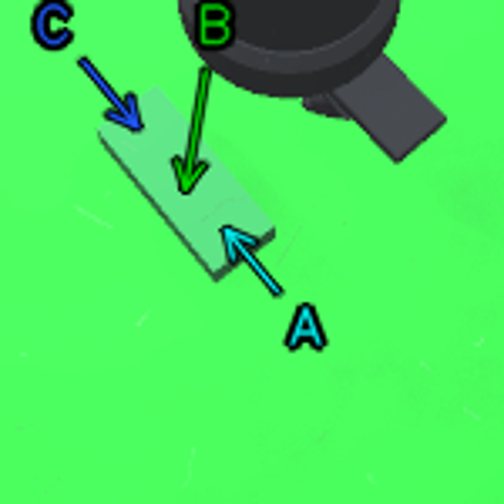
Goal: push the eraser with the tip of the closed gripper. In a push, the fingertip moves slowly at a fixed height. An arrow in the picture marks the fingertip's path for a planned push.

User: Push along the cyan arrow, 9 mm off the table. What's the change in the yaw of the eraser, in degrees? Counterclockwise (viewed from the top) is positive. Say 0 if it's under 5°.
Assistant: 0
